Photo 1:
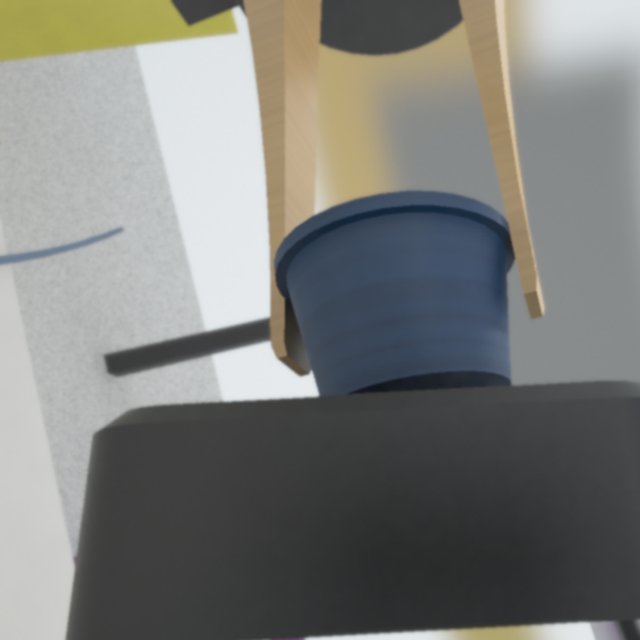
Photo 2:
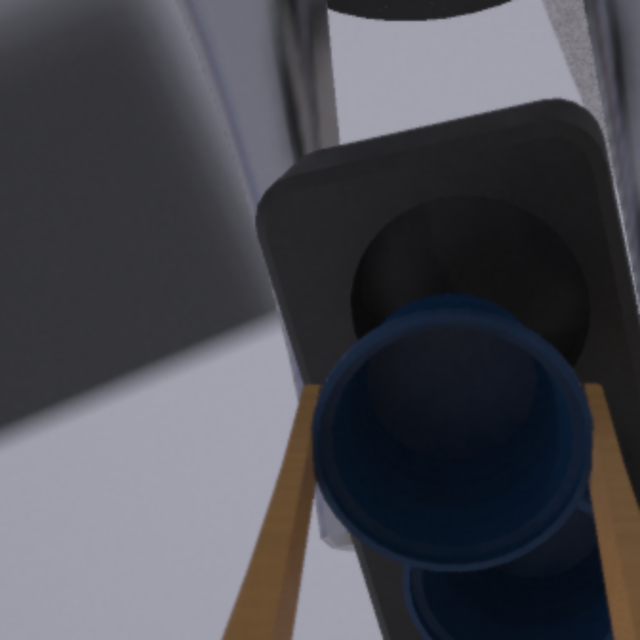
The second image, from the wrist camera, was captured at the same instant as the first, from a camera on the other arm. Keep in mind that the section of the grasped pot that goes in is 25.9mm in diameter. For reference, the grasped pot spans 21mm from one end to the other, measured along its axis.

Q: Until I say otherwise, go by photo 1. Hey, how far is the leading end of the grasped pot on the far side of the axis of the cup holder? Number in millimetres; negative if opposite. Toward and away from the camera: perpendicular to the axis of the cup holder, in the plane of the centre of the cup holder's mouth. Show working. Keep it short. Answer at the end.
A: Photo 1: leading end at [419, 401], cup holder at [387, 440]
Photo 2: leading end at [451, 380], cup holder at [468, 311]
Let g be the gap along the axis, d the offset away from photo 1's camera, and s the offset to the right in photo 1
s ≈ 4.2 mm
In photo 1 it looks 5.3 mm out along the axis: 0.98 g - 0.17 d + 0.01 s = 5.3
In photo 2 it looks 10.0 mm out along the axis: 0.38 g + 0.78 d + 0.5 s = 10.0
Solving: g = 6.6 mm, d = 6.9 mm
=> 6.9
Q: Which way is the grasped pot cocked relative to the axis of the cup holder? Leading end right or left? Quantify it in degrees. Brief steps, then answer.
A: Leading end at [419, 401]
20 mm back along its center line: [398, 271]
If it were straight, that would be at [414, 270]
The difference has a component of 16.0 px left
At about 6.77 px/mm, that's 16.0 / 6.77 = 2.4 mm
Its back end leans asin(2.4 / 20) = 7° that way, so its leading end points right
=> right, 7°
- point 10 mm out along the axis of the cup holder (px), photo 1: [386, 362]
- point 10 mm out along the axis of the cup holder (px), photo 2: [461, 338]
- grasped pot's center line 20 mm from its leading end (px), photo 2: [452, 443]
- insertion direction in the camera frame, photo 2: [0.13, -0.35, 0.93]
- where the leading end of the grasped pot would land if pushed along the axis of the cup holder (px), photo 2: [456, 361]
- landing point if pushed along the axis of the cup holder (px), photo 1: [421, 448]
